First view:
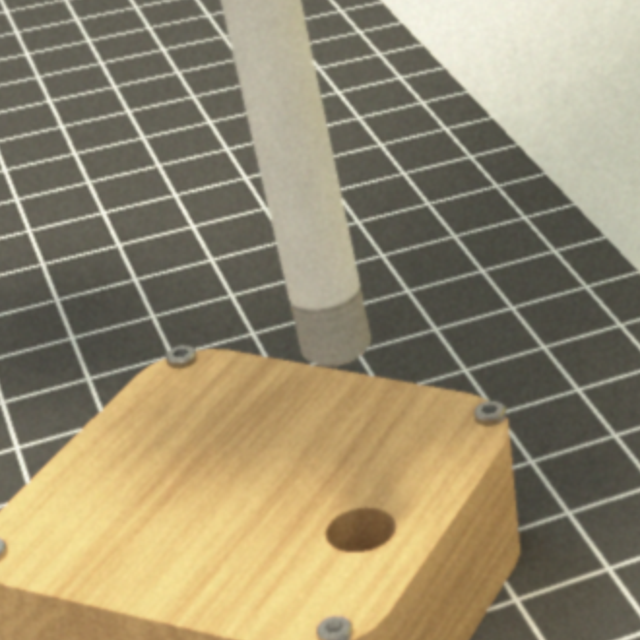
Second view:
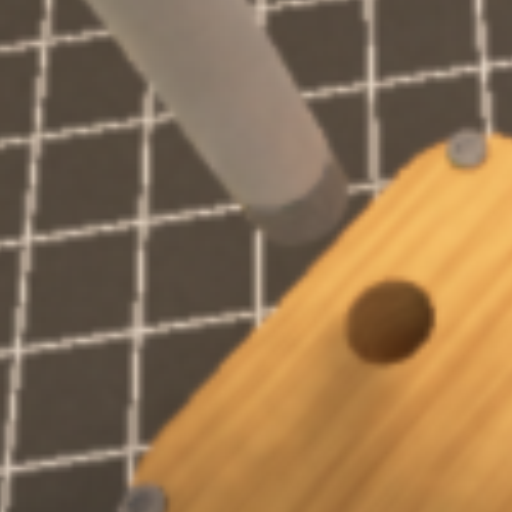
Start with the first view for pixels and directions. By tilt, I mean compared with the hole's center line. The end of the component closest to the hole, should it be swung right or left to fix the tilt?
It should be swung left.

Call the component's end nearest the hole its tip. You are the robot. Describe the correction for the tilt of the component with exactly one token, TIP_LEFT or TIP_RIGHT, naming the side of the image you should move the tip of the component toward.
TIP_LEFT

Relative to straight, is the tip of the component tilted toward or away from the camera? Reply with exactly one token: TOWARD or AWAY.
TOWARD

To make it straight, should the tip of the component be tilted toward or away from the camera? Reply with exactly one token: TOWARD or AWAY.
AWAY
